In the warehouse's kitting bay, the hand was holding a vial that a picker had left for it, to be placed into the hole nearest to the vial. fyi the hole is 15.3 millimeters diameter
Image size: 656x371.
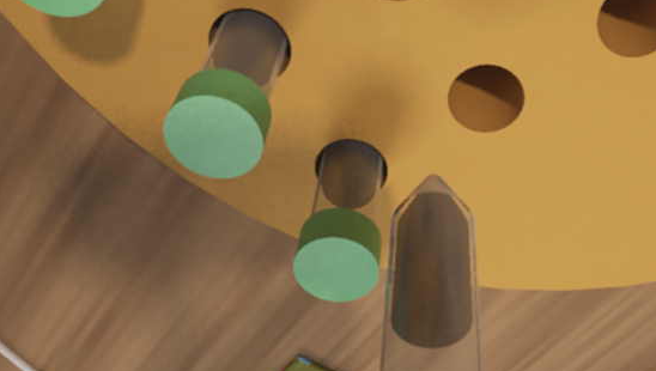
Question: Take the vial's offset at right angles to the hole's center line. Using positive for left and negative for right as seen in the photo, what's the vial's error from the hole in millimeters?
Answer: +9.9 mm
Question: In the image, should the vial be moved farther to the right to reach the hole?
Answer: Yes
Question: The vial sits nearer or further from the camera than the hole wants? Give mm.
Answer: Nearer, 4.6 mm.
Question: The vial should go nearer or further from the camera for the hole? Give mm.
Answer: Further, 4.6 mm.
